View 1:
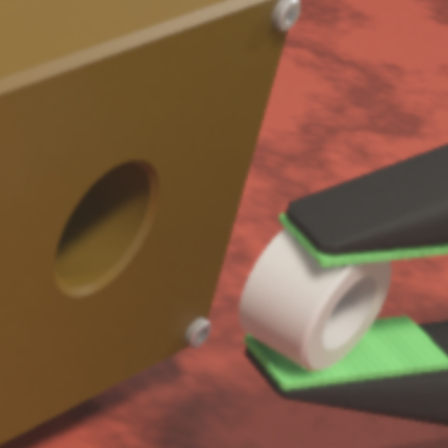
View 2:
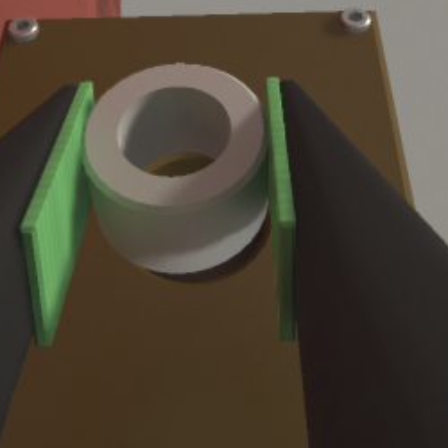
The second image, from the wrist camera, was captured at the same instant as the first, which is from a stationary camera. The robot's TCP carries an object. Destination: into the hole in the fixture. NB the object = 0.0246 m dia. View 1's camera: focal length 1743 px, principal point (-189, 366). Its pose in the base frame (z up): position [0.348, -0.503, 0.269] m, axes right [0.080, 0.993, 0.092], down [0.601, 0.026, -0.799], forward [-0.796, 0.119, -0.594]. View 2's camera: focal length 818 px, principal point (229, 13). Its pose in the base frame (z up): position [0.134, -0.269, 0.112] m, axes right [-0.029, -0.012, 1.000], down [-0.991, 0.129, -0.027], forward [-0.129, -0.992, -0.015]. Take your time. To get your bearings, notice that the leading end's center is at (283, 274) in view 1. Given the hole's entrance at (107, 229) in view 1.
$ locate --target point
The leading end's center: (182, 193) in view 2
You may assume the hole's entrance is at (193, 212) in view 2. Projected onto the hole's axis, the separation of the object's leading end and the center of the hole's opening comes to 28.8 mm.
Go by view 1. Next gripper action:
Move the object 9.2 mm toward the bottom of the picture and 12.5 mm nearer to the camera. Then slide it straight in.
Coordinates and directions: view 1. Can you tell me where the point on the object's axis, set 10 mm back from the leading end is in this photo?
(328, 301)
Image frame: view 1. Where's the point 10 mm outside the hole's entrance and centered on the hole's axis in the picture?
(148, 254)
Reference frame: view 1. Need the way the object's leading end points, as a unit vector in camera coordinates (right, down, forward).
[-0.65, -0.50, 0.57]
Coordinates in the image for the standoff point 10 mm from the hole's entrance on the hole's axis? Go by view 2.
(190, 179)
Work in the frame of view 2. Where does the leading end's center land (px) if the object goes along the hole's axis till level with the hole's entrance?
(194, 293)
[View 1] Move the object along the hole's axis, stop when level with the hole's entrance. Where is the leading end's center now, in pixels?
(161, 203)
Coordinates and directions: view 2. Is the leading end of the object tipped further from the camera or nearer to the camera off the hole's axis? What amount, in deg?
0°
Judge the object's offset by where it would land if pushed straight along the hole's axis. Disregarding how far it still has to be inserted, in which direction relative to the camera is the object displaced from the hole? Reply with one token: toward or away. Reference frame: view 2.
toward
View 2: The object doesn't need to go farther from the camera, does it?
Yes, it does.
